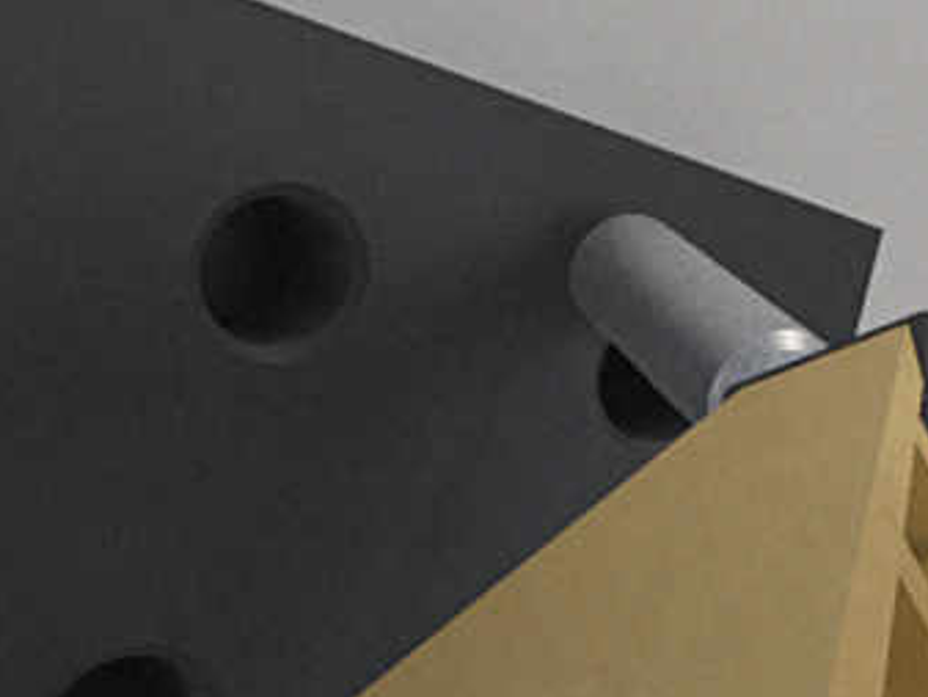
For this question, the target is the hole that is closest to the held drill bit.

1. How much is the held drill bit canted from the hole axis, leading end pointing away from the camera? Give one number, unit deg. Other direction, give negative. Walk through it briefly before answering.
Leading end at (624, 269)
20 mm back along its center line: (710, 343)
If it were straight, that would be at (769, 292)
The difference has a component of 41.7 px closer to the camera
At about 12.48 px/mm, that's 41.7 / 12.48 = 3.3 mm
Its tail end leans asin(3.3 / 20) = 9° that way, so its leading end points farther from the camera
=> 9

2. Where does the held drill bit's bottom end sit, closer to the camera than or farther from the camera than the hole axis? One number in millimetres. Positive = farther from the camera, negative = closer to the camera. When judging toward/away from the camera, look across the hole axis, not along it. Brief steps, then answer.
Leading end at (624, 269), hole at (663, 377)
Gap along the axis ≈ 4.2 mm
Pushed straight in, it lands at (598, 265)
Its miss has a component of 87.1 px closer to the camera
Scale that way ≈ 11.0 px/mm
Offset = 87.1 / 11.0 = 7.9 mm
=> -7.9

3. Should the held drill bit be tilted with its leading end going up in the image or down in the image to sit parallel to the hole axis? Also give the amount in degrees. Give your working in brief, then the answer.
Leading end at (624, 269)
20 mm back along its center line: (710, 343)
If it were straight, that would be at (769, 292)
The difference has a component of 62.4 px down in the image
At about 15.03 px/mm, that's 62.4 / 15.03 = 4.2 mm
Its tail end leans asin(4.2 / 20) = 12° that way, so its leading end points up in the image
=> Down, 12°

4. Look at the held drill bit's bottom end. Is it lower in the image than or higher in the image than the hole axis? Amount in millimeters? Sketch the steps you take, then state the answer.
Leading end at (624, 269), hole at (663, 377)
Gap along the axis ≈ 4.2 mm
Pushed straight in, it lands at (598, 265)
Its miss has a component of 97.3 px up in the image
Scale that way ≈ 12.76 px/mm
Offset = 97.3 / 12.76 = 7.6 mm
=> Higher, 7.6 mm

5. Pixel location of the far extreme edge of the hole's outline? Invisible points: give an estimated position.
(718, 387)

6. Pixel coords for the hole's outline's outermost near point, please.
(605, 367)

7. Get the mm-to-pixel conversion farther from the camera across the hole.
10.7

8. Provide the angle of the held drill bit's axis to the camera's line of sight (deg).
22°

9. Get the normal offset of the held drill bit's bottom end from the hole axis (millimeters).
11.0 mm
